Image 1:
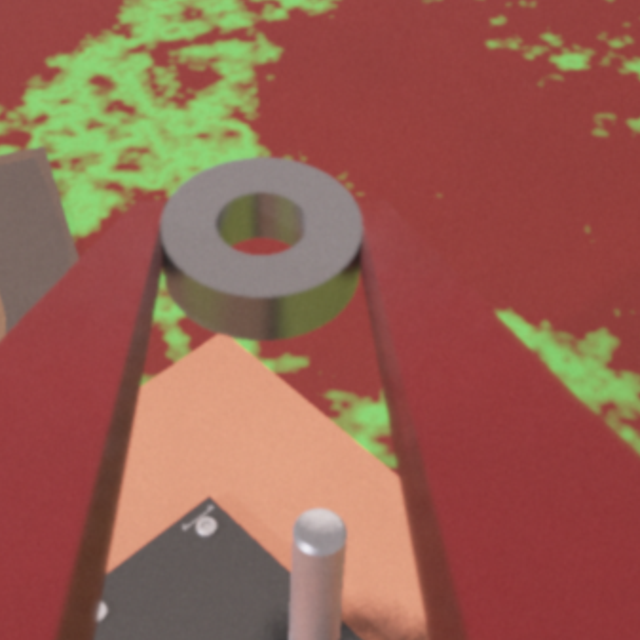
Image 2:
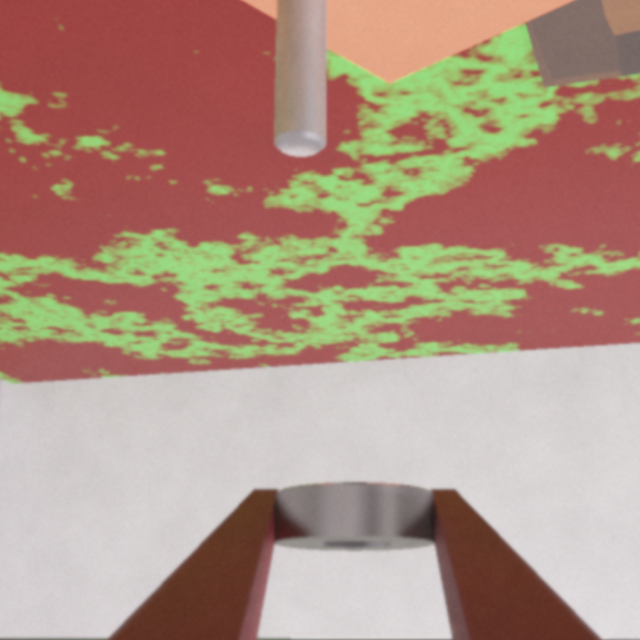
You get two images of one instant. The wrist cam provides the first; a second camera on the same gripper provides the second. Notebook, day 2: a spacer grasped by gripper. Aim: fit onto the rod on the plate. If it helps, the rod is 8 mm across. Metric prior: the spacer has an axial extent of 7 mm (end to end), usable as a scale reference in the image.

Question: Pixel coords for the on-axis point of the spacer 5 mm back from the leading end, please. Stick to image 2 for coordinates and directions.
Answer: (354, 527)
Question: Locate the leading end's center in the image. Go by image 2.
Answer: (354, 493)
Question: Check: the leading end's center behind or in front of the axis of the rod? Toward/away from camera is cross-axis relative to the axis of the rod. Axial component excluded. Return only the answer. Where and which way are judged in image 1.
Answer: in front
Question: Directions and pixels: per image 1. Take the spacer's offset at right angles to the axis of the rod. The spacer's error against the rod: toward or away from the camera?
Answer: Toward
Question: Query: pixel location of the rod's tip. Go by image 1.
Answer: (320, 529)
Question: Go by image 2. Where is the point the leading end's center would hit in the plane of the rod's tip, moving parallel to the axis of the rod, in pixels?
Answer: (355, 143)
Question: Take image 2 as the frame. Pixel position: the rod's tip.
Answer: (300, 146)
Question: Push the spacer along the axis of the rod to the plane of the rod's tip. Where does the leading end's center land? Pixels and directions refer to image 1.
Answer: (259, 536)
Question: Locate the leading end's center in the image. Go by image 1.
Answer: (261, 269)
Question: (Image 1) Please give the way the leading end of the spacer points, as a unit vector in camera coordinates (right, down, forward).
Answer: [0.00, 0.76, 0.65]
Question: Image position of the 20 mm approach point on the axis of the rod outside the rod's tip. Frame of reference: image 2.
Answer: (298, 269)
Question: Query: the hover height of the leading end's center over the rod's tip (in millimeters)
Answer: 55
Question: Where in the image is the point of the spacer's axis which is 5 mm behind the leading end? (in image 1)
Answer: (261, 238)
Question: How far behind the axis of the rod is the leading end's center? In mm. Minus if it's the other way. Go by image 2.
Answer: -1
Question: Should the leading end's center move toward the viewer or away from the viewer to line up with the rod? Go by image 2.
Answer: away
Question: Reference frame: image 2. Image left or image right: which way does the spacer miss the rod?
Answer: Image right
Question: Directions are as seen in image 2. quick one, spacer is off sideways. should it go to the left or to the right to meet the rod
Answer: to the left
